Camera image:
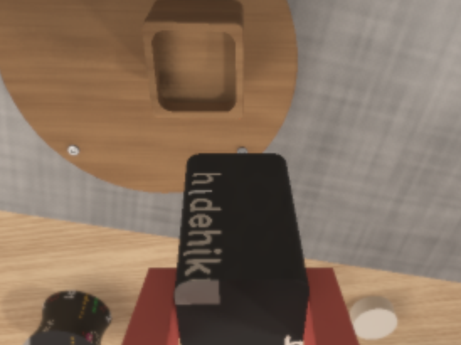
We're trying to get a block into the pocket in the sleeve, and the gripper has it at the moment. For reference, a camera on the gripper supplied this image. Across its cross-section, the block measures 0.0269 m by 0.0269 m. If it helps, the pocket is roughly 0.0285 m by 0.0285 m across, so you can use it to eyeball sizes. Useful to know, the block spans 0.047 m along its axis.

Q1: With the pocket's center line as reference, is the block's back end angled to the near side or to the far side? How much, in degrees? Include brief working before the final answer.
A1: If it were straight, the block would be seen about 33° from end-on
It's seen about 35° from end-on
Its back end leans 35 - 33 = 2° to the far side, so its leading end points to the near side
Answer: far side, 2 degrees

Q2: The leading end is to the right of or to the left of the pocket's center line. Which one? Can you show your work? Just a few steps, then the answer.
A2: Leading end at (237, 195), pocket at (195, 73)
Gap along the axis ≈ 58.9 mm
Pushed straight in, it lands at (238, 109)
Its miss has a component of 46.0 px right
Scale that way ≈ 2.79 px/mm
Offset = 46.0 / 2.79 = 16.5 mm
Answer: right

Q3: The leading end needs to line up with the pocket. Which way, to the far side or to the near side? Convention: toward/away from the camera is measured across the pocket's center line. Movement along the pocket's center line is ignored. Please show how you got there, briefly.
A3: Leading end at (237, 195), pocket at (195, 73)
Gap along the axis ≈ 58.9 mm
Pushed straight in, it lands at (238, 109)
Its miss has a component of 29.2 px to the far side
Scale that way ≈ 2.68 px/mm
Offset = 29.2 / 2.68 = 10.9 mm
Answer: near side

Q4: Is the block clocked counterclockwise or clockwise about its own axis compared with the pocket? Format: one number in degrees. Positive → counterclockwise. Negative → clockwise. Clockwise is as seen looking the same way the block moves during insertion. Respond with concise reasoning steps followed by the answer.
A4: Across its leading end, its midline runs from (188, 195) to (284, 194)
Matched to the pocket, that would run from (188, 195) to (284, 194)
So it's rolled about 0°
Answer: 0

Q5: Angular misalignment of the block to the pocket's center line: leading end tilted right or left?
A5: left

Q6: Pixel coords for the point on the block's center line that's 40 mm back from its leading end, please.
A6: (241, 300)

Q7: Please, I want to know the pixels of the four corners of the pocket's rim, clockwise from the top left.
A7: (150, 29), (235, 32), (236, 112), (159, 111)

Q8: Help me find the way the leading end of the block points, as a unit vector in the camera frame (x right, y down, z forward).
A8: [-0.08, -0.67, 0.74]

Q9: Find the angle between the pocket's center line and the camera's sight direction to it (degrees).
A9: 20 degrees

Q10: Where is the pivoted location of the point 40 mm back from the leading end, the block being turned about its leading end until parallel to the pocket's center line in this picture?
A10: (235, 294)
